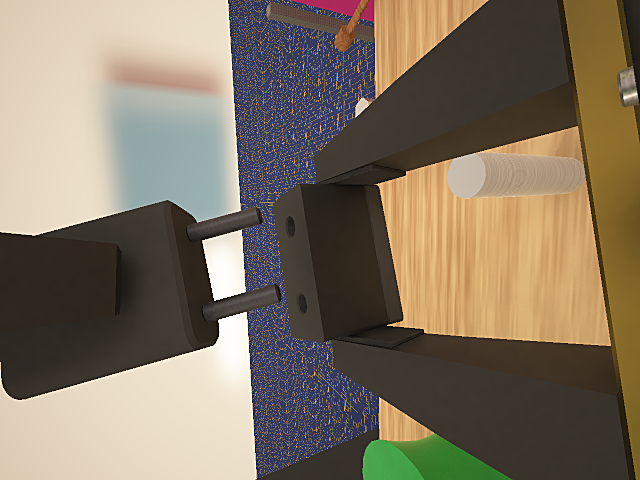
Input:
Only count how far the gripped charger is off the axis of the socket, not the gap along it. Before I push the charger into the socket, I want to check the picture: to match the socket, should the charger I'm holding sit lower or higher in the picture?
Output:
lower

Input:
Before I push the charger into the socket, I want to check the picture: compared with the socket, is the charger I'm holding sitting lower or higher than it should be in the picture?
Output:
higher

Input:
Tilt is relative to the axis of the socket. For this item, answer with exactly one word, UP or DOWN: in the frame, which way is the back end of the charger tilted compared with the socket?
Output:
DOWN

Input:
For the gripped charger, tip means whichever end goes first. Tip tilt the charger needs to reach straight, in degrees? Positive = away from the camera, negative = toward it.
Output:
+29°

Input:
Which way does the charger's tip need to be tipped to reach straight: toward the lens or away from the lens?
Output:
Away from the lens, by 29°.

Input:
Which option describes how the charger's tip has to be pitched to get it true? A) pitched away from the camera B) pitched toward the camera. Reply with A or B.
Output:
A

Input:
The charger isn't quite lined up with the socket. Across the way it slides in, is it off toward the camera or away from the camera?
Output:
toward
